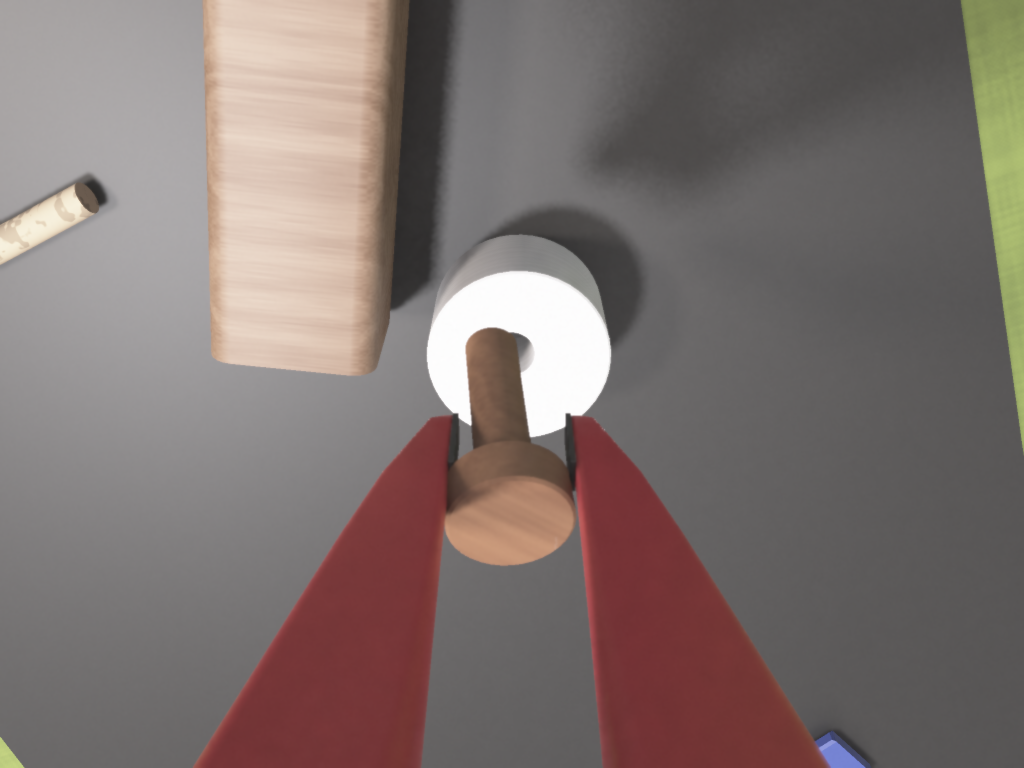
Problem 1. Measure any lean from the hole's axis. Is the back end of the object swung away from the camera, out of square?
Yes
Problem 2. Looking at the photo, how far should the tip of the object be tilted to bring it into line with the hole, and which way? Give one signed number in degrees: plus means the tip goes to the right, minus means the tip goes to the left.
5°
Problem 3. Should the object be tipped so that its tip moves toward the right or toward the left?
Its tip should move toward the right.
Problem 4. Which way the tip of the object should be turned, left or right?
It should be turned to the right.
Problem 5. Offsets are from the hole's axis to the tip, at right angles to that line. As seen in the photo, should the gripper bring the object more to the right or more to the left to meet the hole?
It should bring it more to the right.
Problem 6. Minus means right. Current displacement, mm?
3.9 mm
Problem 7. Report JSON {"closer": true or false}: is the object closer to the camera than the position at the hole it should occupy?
{"closer": true}
